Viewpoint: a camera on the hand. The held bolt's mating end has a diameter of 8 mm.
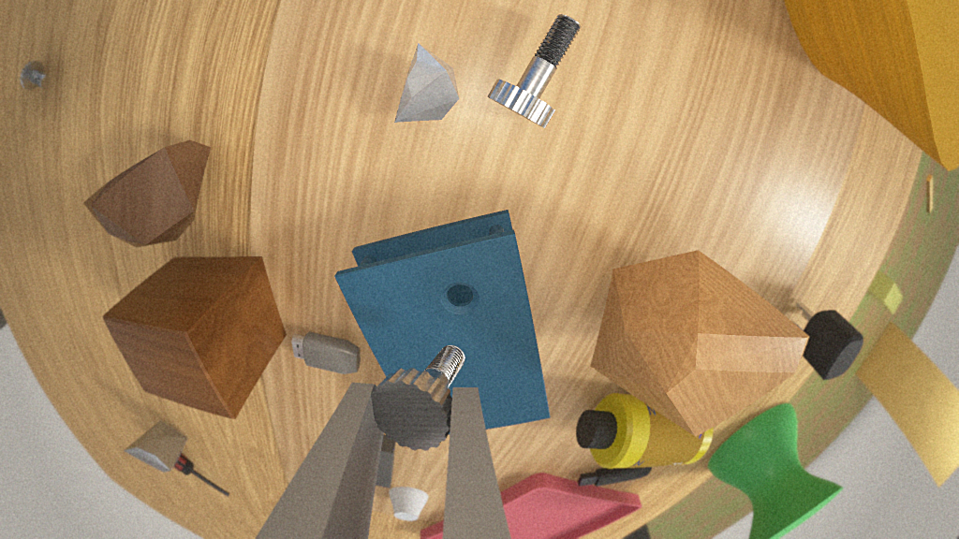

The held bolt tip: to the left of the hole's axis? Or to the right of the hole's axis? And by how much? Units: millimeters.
1.0 mm left

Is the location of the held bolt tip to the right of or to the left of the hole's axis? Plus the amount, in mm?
1.0 mm left

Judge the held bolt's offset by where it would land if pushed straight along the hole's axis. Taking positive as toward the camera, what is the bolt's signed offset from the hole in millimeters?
-12.2 mm

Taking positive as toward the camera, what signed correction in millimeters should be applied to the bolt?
+12.2 mm

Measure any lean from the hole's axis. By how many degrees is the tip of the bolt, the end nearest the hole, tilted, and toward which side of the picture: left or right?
16° to the right

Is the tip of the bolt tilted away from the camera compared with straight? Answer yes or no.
yes

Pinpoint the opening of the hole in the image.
(459, 298)

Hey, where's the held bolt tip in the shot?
(452, 356)

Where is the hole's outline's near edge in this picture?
(460, 287)

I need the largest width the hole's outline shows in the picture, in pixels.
27

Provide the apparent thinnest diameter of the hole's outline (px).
22

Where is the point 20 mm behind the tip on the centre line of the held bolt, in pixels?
(428, 389)

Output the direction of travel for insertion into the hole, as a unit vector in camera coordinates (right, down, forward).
[0.00, -0.45, 0.89]

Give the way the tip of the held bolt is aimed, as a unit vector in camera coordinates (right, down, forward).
[0.25, -0.17, 0.95]

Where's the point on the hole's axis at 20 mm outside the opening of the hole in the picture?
(457, 340)

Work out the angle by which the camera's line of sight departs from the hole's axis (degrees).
33

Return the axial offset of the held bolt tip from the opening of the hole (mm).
13.2

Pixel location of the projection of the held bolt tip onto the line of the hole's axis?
(458, 324)

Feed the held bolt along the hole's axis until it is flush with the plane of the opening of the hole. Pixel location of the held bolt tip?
(454, 329)

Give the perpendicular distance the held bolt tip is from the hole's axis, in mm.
12.3
